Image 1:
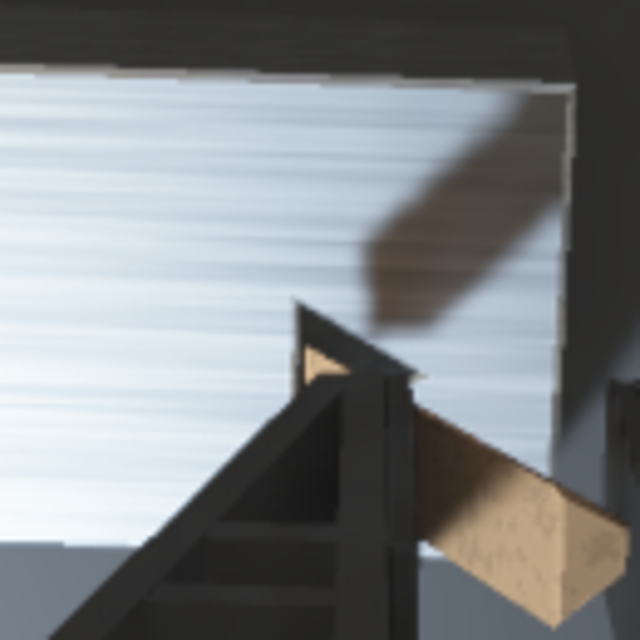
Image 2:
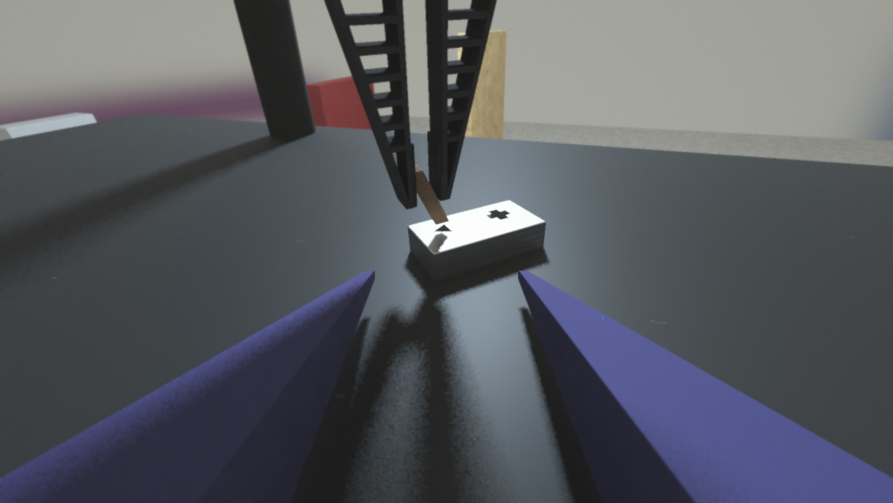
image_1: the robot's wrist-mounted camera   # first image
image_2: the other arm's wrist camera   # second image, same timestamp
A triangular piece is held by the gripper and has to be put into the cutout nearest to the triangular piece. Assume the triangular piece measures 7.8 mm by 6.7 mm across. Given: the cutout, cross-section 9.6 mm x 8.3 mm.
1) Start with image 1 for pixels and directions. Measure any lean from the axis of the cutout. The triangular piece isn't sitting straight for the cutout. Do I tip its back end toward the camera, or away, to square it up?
Away
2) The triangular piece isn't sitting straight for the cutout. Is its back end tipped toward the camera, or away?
Toward
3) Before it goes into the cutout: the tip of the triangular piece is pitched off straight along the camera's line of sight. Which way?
Away from the lens
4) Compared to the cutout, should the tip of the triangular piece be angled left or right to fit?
Right.
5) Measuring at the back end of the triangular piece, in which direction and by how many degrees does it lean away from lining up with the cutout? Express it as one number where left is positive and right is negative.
-24°
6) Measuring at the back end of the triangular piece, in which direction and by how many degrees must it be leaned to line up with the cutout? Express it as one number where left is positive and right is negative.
+24°
